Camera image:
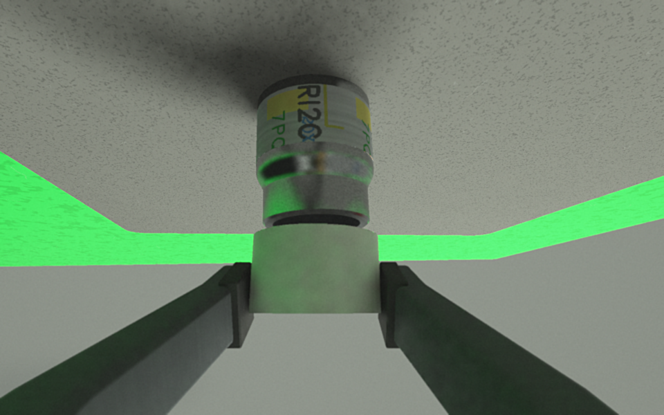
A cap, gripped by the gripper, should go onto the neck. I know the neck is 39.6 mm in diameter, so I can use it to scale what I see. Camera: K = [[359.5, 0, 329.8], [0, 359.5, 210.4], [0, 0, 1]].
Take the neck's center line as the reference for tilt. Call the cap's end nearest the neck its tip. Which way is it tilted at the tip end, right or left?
right
